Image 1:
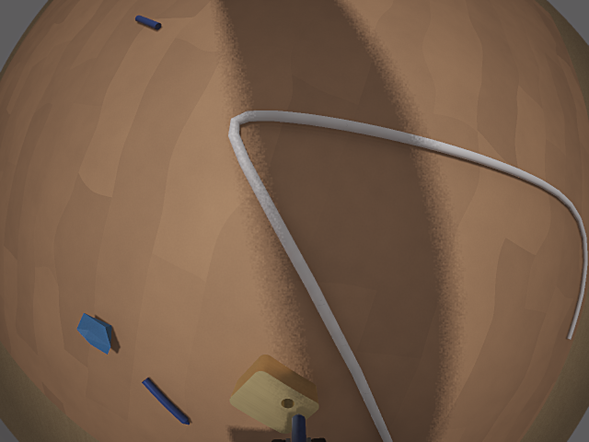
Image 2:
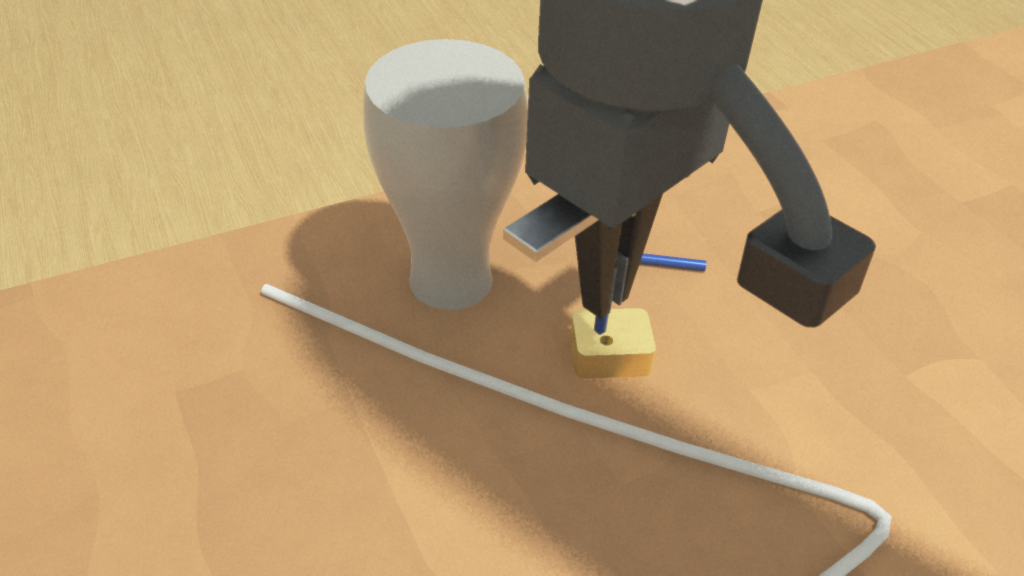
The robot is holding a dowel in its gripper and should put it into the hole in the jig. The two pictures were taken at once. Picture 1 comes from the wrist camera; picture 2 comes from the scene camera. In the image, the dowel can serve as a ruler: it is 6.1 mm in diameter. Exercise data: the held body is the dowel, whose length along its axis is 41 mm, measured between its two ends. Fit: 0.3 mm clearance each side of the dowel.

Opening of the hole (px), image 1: (287, 403)
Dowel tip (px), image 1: (298, 414)
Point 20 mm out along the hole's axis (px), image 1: (286, 430)
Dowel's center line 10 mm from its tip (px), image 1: (298, 428)
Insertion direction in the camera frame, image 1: [0.00, 0.04, 1.00]
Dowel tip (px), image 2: (599, 334)
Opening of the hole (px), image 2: (606, 340)
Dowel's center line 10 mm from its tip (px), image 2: (601, 319)
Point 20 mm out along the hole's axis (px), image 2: (610, 312)
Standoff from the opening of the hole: 8 mm
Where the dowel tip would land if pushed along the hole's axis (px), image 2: (597, 344)
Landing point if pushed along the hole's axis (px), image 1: (298, 404)

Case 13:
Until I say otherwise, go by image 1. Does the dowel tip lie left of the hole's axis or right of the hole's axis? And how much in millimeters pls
Right, 5 mm

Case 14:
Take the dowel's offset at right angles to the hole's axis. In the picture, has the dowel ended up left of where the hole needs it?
No
